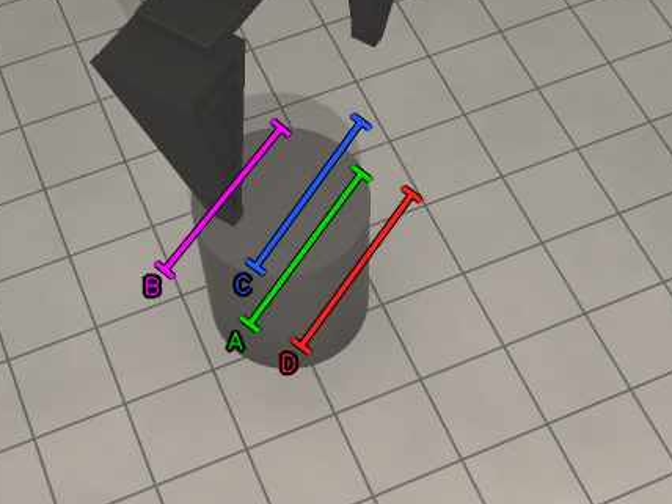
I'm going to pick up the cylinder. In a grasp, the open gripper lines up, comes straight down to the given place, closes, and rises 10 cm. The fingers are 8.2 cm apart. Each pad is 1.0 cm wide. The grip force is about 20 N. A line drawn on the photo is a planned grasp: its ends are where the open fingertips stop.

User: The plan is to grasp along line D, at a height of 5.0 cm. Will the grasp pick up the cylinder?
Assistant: No
